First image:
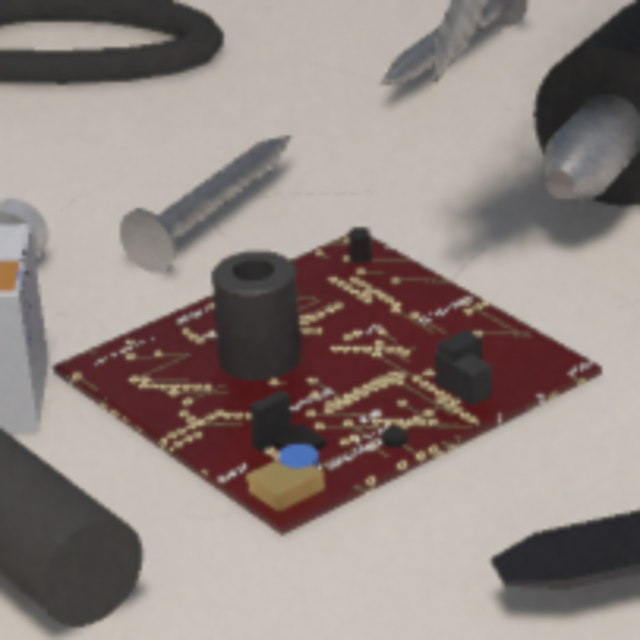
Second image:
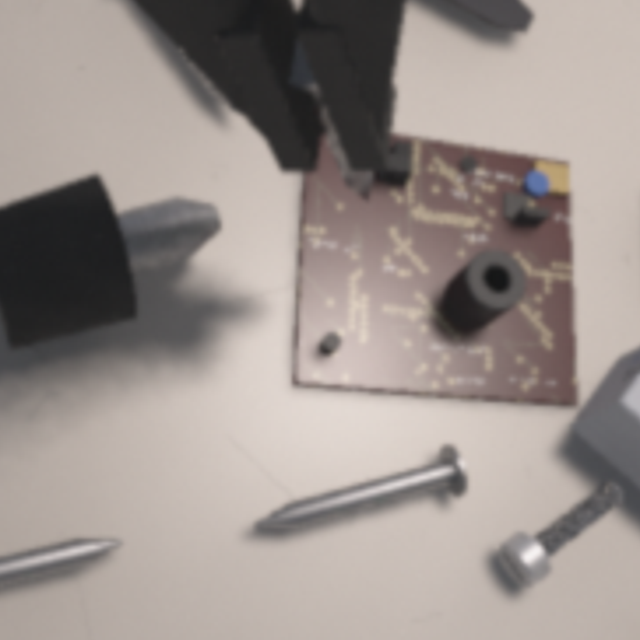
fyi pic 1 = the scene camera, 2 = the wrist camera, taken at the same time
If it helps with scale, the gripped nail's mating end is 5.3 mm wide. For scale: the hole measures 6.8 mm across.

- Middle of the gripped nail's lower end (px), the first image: (433, 82)
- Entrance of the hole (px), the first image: (253, 270)
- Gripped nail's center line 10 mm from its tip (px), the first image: (459, 22)
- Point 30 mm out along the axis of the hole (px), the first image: (240, 94)
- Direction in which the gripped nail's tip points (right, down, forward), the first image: [-0.37, 0.81, 0.45]
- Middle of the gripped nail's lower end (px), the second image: (367, 199)
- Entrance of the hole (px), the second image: (497, 278)
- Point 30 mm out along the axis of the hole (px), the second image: (556, 228)
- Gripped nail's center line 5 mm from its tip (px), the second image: (361, 185)
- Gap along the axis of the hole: 21.6 mm
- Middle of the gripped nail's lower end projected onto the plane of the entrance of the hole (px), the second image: (338, 239)
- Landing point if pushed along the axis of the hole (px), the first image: (436, 206)
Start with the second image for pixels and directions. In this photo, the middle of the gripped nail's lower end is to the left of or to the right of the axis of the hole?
Left
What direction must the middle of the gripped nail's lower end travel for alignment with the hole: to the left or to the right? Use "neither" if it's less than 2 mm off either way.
Right
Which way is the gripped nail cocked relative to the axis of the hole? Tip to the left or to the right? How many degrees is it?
Right, 27 degrees
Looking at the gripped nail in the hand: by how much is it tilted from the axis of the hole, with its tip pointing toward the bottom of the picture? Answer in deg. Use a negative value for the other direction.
5
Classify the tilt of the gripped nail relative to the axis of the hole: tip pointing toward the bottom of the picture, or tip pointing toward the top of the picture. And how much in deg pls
Down, 5 degrees
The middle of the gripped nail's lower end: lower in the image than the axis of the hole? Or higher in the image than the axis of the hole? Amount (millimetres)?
Higher, 2.5 mm
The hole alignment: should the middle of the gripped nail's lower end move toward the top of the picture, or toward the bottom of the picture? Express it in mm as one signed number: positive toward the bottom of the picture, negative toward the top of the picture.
2.5
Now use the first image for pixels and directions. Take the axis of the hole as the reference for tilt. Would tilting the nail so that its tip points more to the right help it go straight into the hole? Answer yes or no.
yes
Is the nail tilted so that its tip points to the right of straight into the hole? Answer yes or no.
no
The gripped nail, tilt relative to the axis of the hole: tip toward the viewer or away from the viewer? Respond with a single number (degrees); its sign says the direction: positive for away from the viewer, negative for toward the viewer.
-12
